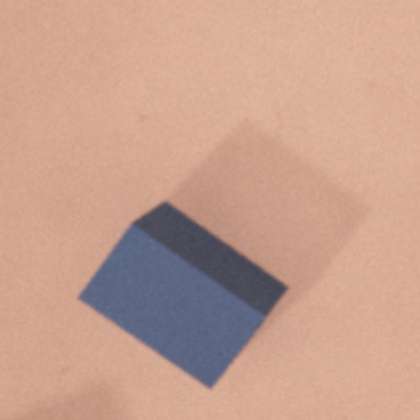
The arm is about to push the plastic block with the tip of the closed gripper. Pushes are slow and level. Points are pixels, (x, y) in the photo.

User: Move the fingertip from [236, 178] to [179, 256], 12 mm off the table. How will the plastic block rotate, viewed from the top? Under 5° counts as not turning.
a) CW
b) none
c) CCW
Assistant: c
